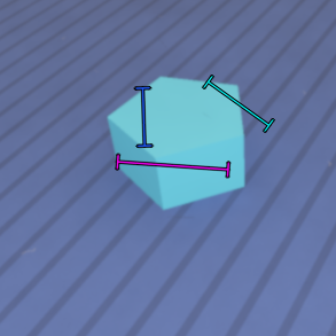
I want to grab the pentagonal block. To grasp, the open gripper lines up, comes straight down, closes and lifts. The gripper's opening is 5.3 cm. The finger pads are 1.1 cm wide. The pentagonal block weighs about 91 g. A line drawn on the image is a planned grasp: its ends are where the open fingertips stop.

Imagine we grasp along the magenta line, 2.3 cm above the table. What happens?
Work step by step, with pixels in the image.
Open fingertips: (117, 161) and (228, 169)
Way in: clear.
The fingers overlap it by 1.0 cm from their tips.
They meet a corner or a slope.
That's too steep for friction to hold.
Answer: It slips out as the fingers close.
